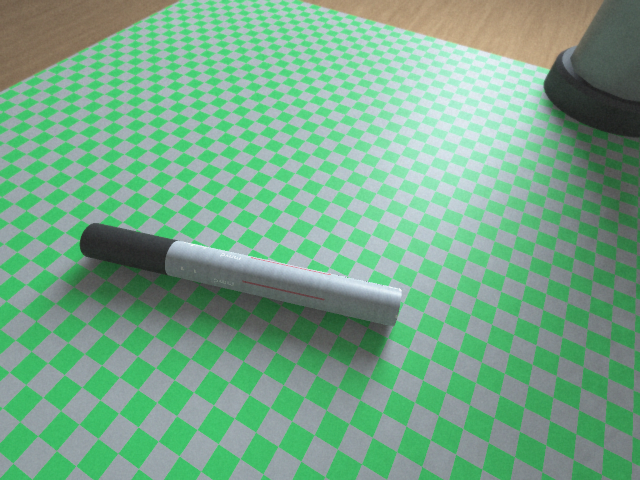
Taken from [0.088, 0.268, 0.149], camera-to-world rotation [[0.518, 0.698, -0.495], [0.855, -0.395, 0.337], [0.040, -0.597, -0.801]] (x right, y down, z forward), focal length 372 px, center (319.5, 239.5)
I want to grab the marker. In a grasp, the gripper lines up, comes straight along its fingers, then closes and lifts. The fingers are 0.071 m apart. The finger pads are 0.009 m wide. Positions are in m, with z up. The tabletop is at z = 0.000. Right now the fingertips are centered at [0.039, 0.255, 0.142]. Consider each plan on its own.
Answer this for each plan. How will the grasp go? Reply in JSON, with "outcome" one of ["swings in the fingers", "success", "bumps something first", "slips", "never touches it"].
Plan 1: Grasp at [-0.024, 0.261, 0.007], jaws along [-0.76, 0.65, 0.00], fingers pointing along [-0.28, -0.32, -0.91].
{"outcome": "success"}
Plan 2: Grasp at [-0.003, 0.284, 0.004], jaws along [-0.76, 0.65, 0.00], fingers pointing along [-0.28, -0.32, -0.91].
{"outcome": "success"}
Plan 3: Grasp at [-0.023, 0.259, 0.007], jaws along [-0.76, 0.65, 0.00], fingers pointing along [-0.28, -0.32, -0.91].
{"outcome": "success"}
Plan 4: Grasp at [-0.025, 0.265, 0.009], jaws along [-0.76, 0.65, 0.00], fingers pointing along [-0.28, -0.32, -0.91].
{"outcome": "success"}
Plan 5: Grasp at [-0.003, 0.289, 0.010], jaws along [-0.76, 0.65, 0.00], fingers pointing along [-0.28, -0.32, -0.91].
{"outcome": "success"}
